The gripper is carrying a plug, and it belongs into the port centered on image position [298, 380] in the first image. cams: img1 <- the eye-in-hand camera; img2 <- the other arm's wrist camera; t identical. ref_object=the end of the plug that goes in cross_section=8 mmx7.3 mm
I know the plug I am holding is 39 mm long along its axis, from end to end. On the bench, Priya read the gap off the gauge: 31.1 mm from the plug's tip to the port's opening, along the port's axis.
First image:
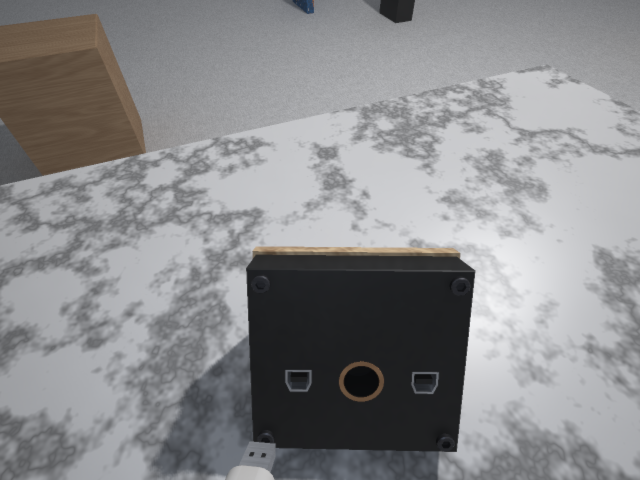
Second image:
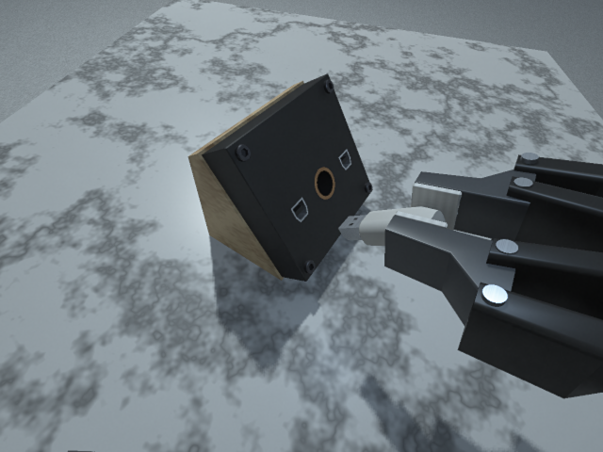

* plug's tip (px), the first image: [262, 453]
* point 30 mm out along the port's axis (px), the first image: [291, 440]
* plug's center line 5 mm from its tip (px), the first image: [258, 465]
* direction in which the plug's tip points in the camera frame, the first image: [0.11, -0.08, 0.99]
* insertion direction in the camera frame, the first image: [0.02, -0.21, 0.98]
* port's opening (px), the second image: [300, 210]
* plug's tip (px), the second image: [347, 229]
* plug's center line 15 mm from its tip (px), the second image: [376, 228]
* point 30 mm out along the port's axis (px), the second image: [351, 209]
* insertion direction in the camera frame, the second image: [-0.72, -0.02, 0.69]
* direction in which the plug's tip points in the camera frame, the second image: [-0.61, 0.04, 0.79]
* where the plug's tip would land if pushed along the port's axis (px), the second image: [294, 227]
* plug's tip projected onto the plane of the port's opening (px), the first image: [276, 388]
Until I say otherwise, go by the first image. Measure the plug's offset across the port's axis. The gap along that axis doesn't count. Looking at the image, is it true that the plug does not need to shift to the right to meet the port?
No
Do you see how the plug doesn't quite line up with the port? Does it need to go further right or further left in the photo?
It needs to go further right.
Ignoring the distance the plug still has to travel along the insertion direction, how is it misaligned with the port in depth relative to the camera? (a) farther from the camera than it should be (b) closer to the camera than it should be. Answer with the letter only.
a
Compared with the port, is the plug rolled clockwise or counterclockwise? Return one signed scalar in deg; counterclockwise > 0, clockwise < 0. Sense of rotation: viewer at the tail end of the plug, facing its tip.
-1
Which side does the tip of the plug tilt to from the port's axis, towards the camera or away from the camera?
away
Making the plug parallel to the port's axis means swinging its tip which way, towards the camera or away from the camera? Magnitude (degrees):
towards, 7°
